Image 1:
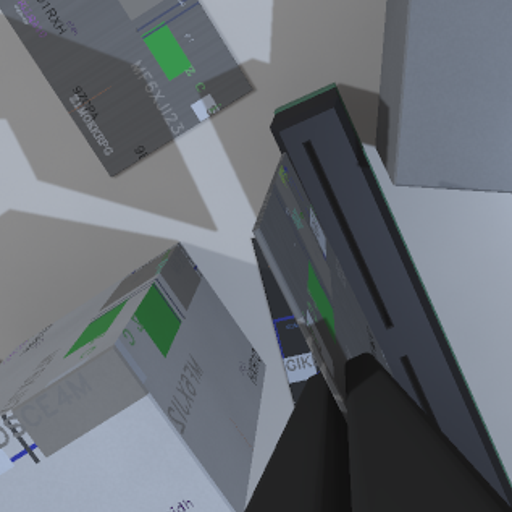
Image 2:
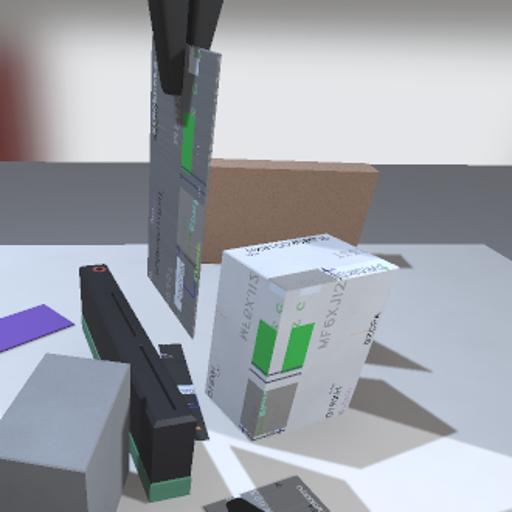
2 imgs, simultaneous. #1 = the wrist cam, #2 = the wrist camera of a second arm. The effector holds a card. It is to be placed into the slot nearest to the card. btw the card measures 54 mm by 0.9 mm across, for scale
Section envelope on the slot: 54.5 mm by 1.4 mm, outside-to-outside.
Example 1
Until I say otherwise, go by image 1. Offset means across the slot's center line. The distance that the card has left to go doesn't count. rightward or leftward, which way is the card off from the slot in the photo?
leftward
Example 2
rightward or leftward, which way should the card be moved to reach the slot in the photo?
rightward
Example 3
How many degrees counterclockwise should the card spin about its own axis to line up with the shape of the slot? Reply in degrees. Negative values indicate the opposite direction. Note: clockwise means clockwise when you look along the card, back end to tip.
-2
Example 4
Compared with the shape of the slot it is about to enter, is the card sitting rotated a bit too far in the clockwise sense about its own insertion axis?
No
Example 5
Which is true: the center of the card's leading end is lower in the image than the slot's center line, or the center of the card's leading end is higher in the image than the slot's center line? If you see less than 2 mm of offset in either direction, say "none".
Higher
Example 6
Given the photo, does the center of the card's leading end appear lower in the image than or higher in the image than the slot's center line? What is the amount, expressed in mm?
Higher, 3 mm
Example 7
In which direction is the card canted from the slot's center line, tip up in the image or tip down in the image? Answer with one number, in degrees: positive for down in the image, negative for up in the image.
3
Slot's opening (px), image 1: (349, 236)
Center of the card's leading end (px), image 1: (337, 264)
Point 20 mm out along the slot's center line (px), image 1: (352, 257)
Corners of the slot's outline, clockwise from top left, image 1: (305, 147), (310, 145), (390, 323), (386, 325)
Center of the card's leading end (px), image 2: (168, 304)
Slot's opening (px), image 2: (156, 374)
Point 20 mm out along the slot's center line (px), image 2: (158, 337)
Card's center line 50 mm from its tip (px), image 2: (175, 174)
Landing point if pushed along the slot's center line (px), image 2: (164, 379)
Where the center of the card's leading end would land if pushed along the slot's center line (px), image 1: (334, 223)
